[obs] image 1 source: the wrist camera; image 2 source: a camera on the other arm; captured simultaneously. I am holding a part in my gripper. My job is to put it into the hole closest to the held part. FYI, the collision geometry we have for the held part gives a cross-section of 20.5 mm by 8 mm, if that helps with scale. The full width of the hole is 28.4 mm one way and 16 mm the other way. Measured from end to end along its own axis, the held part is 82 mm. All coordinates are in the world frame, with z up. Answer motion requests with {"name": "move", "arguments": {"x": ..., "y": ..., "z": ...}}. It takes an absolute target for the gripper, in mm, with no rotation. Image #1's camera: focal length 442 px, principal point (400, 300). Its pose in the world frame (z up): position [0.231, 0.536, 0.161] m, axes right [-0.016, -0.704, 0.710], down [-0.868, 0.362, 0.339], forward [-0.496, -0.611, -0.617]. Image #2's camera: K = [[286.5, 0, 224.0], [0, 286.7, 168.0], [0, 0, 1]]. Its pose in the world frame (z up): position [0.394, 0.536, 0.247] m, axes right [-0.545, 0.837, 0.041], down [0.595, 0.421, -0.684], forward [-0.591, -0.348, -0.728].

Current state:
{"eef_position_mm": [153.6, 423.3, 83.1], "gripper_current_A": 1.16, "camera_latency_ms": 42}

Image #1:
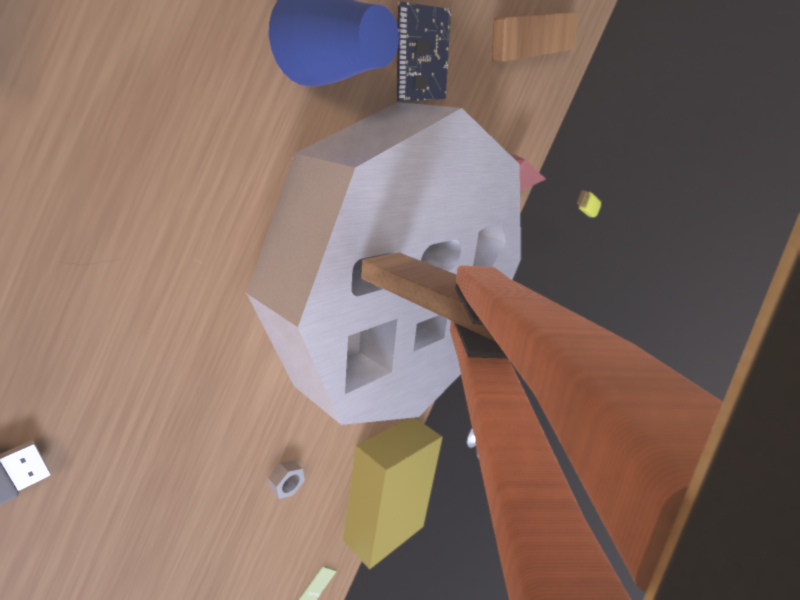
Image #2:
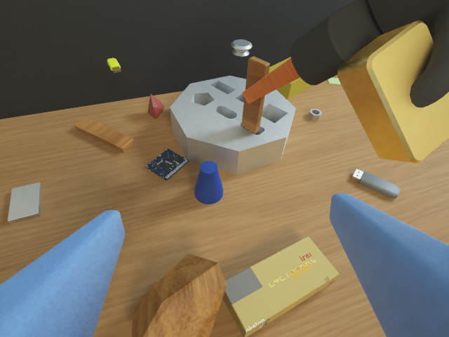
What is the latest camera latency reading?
42 ms

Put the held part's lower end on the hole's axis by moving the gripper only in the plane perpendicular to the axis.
{"name": "move", "arguments": {"x": 149.8, "y": 423.9, "z": 83.1}}
